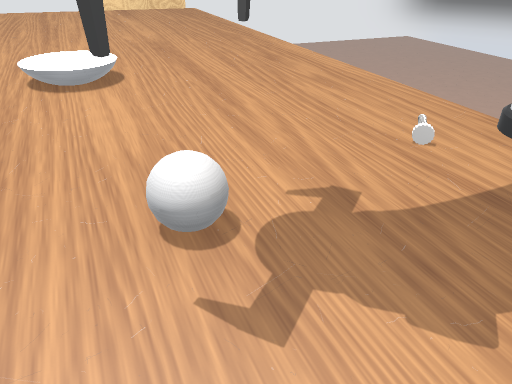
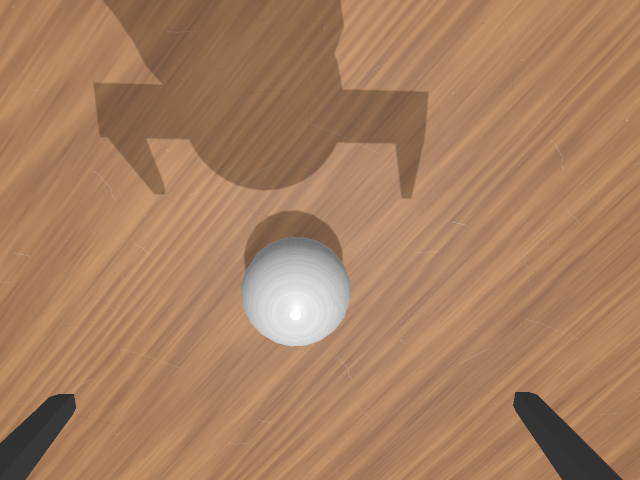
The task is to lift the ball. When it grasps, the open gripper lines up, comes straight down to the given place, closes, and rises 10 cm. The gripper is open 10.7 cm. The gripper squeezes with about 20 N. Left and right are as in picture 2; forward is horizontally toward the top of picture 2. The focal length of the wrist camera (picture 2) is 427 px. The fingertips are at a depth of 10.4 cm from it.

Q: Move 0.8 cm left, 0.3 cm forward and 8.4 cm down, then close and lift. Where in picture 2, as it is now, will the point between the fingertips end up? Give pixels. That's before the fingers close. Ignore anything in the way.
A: (281, 270)

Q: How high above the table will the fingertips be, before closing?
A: 3.0 cm

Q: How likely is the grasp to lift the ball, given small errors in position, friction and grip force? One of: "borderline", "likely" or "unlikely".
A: borderline

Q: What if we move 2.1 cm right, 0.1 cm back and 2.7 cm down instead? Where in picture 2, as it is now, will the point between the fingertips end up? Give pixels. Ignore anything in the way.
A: (369, 345)

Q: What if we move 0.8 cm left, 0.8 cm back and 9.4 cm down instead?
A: (284, 284)
